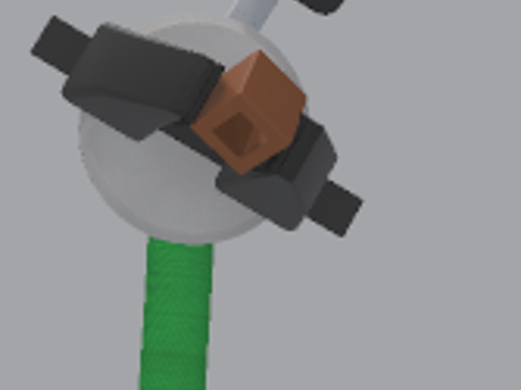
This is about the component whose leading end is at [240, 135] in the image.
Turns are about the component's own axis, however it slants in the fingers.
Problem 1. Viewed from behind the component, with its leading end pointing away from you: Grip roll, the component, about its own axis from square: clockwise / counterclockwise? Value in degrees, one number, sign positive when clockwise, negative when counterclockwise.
-17
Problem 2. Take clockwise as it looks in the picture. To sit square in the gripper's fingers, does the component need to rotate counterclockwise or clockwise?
counterclockwise
